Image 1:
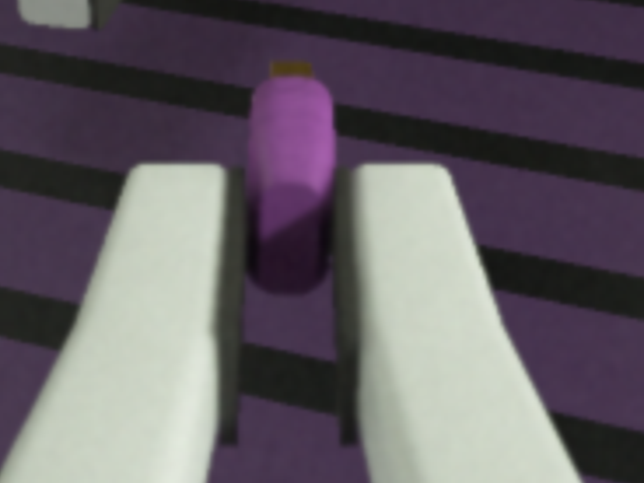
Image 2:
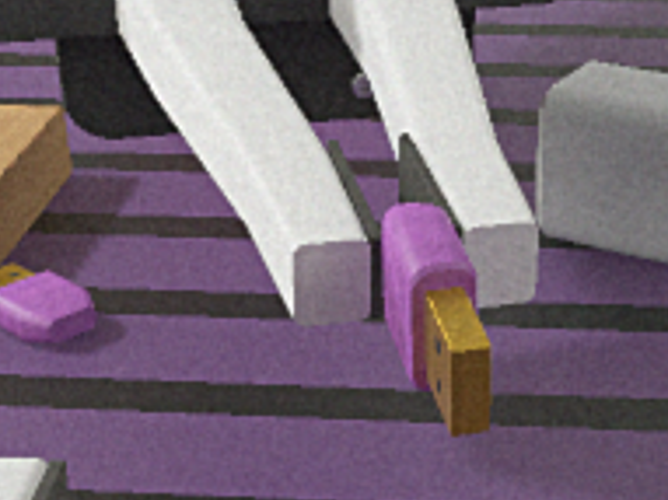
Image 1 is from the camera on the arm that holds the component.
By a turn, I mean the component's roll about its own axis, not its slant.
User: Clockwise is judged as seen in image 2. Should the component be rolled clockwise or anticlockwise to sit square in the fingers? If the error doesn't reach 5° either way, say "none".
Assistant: none
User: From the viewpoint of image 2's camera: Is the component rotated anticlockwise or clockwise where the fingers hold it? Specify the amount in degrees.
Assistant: anticlockwise, 2°
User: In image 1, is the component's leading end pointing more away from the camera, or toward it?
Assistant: away
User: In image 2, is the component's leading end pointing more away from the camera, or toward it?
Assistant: toward
